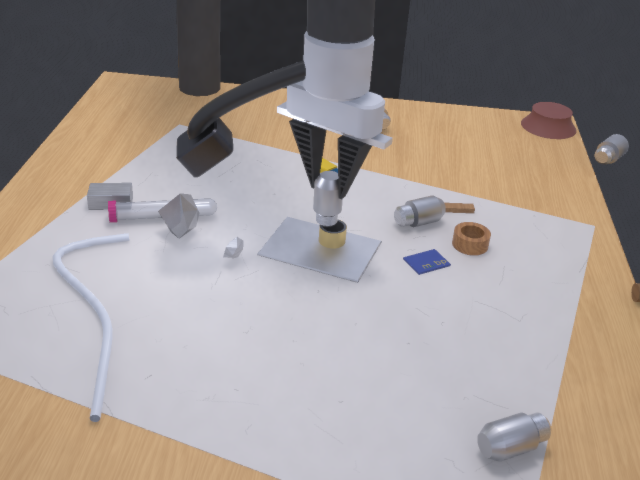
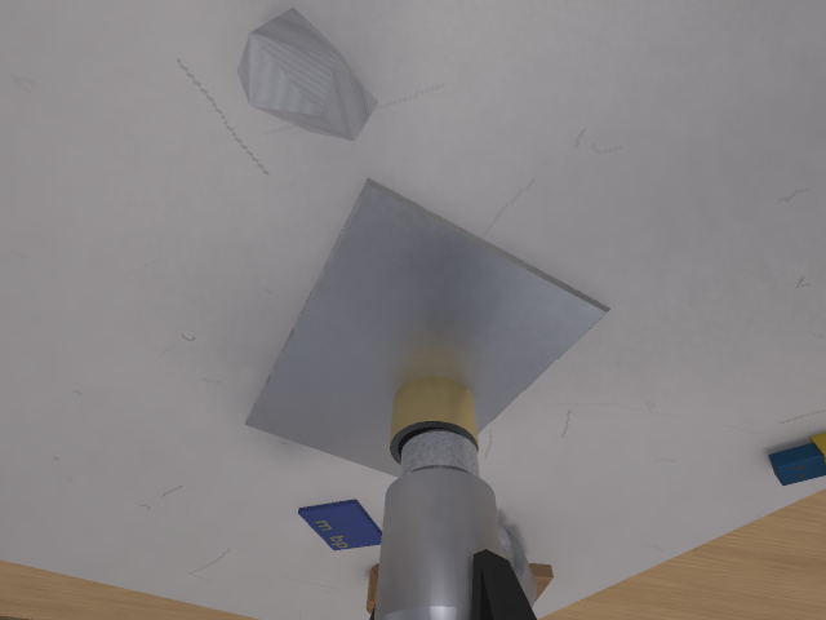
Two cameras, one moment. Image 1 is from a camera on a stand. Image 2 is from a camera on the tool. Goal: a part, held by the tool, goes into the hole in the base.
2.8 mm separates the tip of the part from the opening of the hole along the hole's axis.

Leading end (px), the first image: [326, 222]
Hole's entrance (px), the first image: [333, 226]
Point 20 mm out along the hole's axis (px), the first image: [334, 205]
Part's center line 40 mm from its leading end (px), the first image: [329, 181]
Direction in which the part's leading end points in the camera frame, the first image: [-0.05, 0.82, 0.56]
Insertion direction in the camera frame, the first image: [-0.05, 0.82, 0.56]
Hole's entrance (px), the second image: [433, 449]
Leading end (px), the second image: [439, 445]
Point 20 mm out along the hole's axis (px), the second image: [433, 527]
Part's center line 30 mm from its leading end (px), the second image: [441, 580]
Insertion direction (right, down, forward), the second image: [0.04, -0.60, 0.80]
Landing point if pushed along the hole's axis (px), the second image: [439, 436]
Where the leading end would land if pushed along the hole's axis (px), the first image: [326, 225]

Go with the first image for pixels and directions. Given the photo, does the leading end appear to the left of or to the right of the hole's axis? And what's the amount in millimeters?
Left, 6 mm

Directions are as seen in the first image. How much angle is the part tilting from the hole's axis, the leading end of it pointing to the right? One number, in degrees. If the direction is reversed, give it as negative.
0

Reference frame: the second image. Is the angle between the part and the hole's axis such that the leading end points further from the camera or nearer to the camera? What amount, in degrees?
0°

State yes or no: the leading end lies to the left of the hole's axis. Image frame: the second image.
No

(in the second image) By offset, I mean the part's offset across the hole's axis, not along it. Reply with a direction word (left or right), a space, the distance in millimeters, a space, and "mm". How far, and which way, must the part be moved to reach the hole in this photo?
left 1 mm

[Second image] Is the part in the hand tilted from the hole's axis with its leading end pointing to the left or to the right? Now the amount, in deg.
0°
